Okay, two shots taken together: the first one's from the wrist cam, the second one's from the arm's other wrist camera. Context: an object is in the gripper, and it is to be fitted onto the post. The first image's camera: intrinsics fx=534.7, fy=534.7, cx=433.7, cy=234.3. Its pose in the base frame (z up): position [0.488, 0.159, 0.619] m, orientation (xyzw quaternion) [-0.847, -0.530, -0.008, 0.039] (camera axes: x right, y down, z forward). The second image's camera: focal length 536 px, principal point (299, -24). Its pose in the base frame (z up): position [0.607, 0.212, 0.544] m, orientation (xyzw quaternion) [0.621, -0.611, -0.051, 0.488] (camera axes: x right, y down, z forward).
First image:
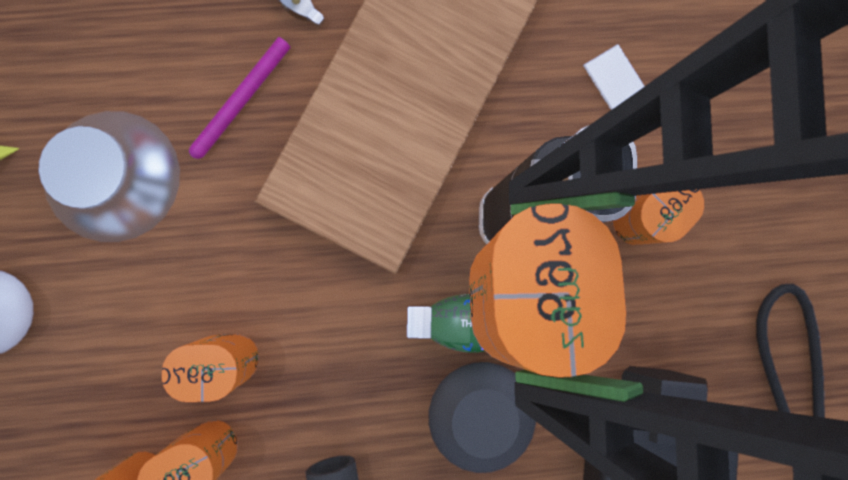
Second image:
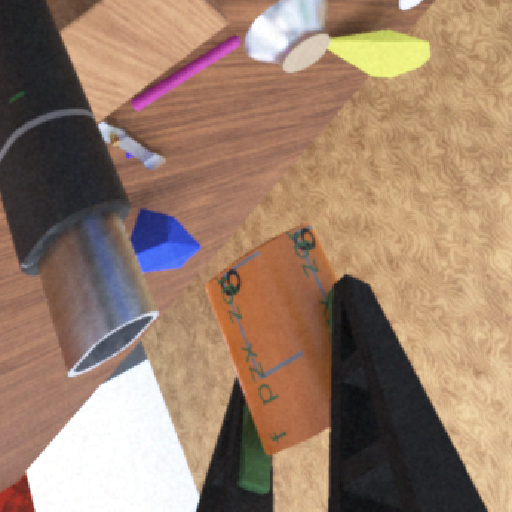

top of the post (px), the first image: (602, 172)
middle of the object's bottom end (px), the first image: (517, 299)
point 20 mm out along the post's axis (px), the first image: (650, 149)
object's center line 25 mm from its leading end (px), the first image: (556, 288)
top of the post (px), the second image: (114, 343)
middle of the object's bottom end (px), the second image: (258, 254)
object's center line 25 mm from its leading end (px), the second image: (323, 406)
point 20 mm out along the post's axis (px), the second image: (158, 472)
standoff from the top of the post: 2.3 mm
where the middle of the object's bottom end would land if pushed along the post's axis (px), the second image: (252, 242)
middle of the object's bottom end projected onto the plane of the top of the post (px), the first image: (515, 298)
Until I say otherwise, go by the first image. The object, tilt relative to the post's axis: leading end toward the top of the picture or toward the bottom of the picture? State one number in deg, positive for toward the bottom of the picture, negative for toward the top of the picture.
7
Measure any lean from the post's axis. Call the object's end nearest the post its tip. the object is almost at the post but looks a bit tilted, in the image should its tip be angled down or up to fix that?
its tip should be angled up.
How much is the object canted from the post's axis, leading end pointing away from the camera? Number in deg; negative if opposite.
-1
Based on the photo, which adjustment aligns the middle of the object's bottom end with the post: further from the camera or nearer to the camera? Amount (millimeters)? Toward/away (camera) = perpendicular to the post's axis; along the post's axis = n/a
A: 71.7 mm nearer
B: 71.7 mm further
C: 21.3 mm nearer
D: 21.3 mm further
D
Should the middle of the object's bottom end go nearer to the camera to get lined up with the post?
no
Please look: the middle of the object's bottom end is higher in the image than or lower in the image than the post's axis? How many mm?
lower, 20.1 mm
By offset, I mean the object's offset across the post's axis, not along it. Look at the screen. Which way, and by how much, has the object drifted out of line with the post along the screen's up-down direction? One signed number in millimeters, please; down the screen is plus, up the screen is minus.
+20.1 mm
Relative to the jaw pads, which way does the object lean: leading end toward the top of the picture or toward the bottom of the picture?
down
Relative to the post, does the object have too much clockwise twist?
No.
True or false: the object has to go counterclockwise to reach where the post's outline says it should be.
False.
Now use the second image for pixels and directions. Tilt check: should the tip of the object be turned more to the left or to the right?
left
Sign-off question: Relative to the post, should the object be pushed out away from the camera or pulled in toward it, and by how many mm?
Out away from the camera, 8.3 mm
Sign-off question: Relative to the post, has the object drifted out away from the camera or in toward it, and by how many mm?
In toward the camera, 8.3 mm
